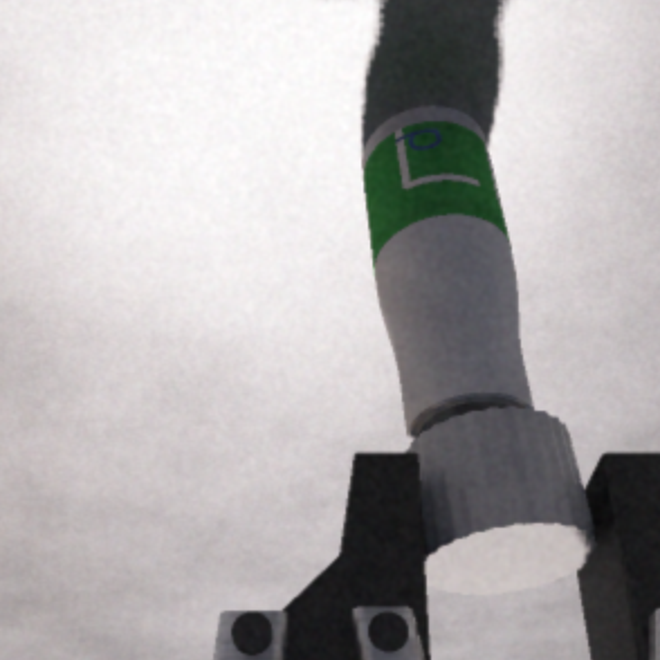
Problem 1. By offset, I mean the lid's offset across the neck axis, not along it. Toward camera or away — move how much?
2.7 mm away from the camera.

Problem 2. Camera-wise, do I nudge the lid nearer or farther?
farther

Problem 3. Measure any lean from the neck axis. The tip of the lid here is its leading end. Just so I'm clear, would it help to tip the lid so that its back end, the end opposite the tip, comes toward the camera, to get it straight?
Yes

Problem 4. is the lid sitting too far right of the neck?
yes

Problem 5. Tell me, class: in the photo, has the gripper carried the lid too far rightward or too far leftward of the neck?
It has carried it too far rightward.

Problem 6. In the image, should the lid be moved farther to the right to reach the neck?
No
